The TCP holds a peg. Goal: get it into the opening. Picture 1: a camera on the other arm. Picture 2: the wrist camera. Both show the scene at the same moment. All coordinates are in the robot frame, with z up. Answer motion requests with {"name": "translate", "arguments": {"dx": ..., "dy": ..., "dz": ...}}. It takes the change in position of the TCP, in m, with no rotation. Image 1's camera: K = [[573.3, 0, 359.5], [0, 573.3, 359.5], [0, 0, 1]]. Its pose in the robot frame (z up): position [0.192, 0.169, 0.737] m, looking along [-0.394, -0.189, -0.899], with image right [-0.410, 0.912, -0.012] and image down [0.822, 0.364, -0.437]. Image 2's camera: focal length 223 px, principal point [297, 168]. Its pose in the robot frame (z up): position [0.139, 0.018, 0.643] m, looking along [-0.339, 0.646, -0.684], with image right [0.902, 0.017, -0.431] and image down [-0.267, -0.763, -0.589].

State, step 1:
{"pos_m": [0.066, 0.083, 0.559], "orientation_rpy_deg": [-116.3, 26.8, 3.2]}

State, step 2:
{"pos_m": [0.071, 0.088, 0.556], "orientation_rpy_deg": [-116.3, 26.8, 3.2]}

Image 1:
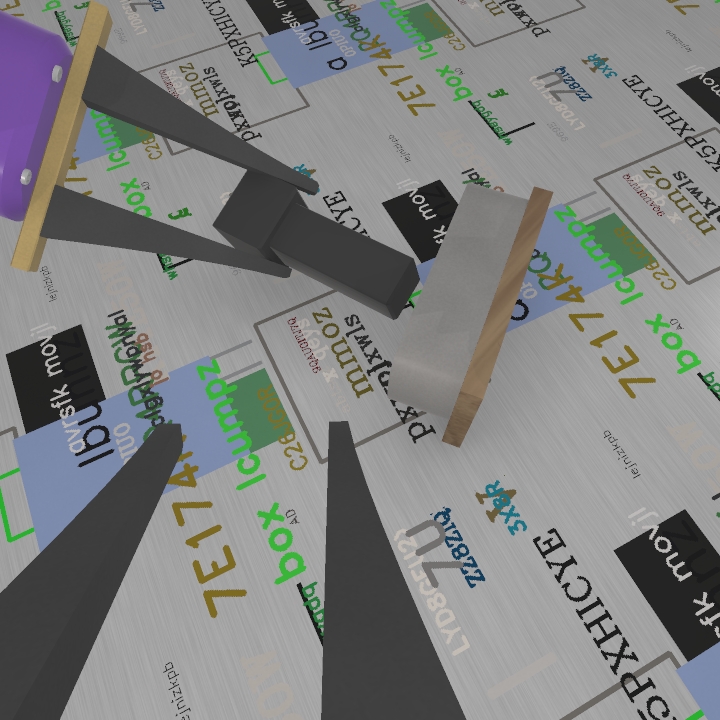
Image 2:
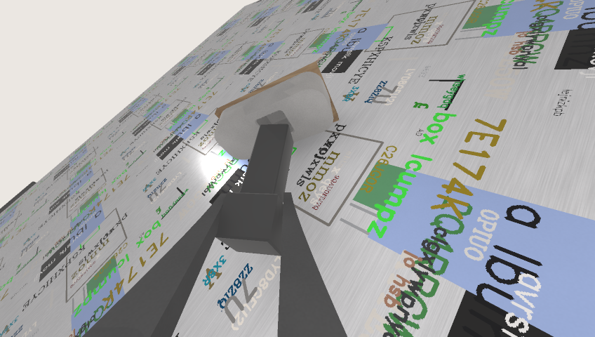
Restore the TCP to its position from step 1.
{"name": "translate", "arguments": {"dx": -0.005, "dy": -0.005, "dz": 0.003}}

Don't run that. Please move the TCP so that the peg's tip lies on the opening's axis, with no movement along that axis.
{"name": "translate", "arguments": {"dx": -0.002, "dy": 0.000, "dz": 0.001}}
